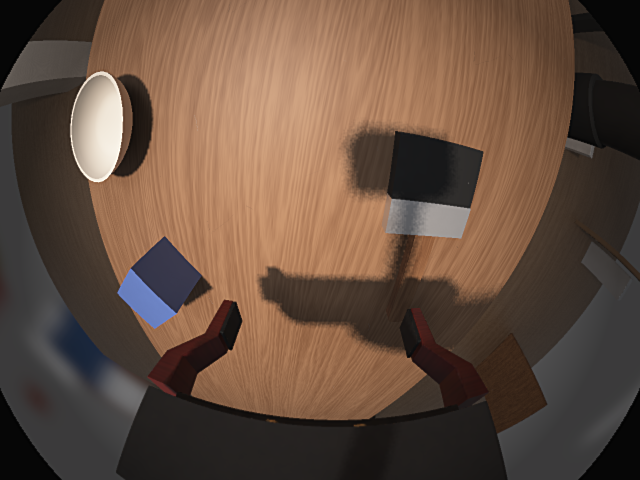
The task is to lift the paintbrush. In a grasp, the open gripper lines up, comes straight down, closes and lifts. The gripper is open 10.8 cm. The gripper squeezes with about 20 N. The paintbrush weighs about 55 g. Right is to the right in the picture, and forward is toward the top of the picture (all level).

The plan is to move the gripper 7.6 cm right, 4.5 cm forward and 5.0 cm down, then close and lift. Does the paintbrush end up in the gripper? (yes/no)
yes

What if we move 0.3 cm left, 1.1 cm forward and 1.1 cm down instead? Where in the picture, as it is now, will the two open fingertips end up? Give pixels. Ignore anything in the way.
(236, 287) and (398, 295)

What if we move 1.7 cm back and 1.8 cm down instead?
(251, 308) and (391, 314)
